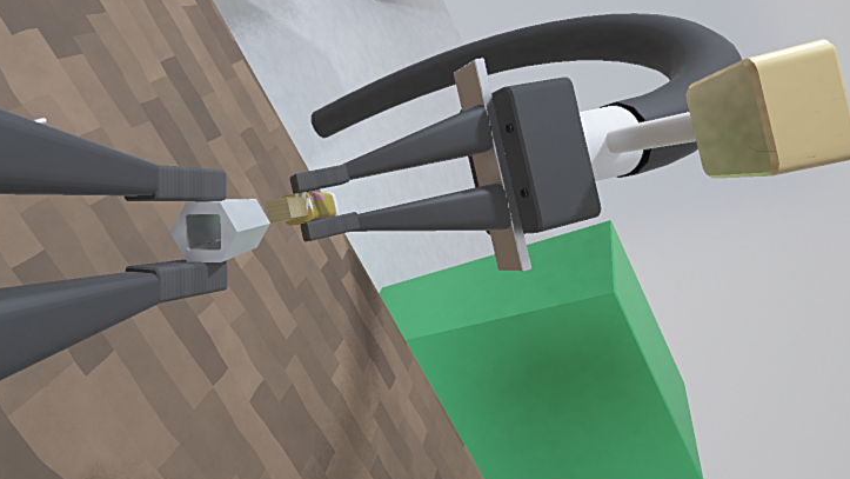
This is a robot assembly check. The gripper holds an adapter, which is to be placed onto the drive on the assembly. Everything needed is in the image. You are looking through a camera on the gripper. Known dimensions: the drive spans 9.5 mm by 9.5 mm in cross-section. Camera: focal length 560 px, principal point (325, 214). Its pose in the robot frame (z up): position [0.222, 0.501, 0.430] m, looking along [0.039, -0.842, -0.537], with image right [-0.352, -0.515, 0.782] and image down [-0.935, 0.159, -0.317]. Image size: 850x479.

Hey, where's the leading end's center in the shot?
(243, 223)
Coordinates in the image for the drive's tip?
(278, 210)
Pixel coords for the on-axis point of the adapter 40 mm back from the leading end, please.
(203, 232)
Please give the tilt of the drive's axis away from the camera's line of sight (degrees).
16°
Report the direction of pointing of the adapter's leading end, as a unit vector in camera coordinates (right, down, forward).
[0.13, -0.04, 0.99]
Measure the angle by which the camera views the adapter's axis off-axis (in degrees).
16°
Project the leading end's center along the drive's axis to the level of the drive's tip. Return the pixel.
(276, 218)
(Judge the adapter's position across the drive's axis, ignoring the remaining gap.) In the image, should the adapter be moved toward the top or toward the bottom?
Top
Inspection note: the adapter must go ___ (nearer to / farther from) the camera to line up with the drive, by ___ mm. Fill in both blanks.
Nearer to, 1.3 mm
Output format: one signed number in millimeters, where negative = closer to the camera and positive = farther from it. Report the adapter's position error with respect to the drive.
1.3
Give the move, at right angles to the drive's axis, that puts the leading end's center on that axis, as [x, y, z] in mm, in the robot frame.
[3.0, -0.8, 2.0]
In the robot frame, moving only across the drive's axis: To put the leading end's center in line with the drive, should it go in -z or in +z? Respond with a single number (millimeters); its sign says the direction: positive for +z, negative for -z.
2.0
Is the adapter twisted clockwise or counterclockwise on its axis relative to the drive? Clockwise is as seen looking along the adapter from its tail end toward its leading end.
Clockwise
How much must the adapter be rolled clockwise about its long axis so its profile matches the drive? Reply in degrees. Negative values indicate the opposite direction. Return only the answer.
-12
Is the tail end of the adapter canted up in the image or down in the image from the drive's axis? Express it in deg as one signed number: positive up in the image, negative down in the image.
-1
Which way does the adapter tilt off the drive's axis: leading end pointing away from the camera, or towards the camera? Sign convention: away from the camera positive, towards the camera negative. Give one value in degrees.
3
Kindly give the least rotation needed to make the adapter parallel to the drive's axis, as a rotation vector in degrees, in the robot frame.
[-3, 1, -2]
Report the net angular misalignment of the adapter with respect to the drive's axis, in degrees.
3°
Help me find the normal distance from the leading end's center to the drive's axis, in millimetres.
3.7 mm
